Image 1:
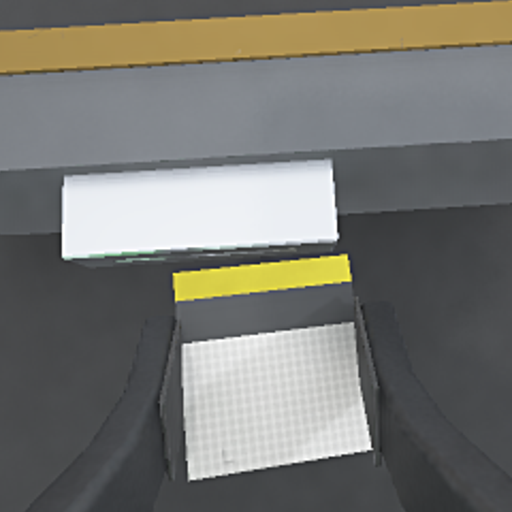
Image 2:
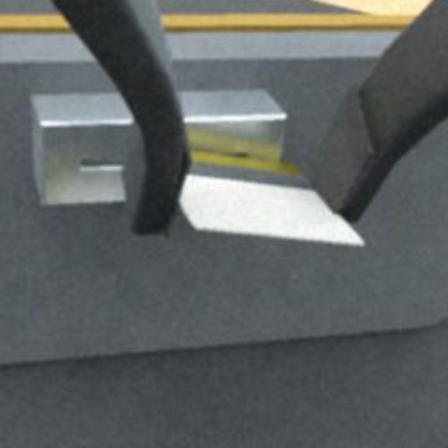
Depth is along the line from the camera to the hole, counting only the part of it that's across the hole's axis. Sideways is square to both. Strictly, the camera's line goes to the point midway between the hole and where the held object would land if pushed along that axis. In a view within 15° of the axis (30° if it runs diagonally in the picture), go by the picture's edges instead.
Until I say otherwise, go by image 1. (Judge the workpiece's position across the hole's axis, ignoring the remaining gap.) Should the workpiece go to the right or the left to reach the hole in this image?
The left

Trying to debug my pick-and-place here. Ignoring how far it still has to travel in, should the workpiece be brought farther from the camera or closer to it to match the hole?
Farther

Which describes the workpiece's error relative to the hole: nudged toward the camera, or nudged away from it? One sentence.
It's nudged toward the camera.

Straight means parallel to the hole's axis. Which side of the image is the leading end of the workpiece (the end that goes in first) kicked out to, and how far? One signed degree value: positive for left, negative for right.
3°

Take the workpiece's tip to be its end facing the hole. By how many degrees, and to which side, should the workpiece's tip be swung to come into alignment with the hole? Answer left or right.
3 degrees, right
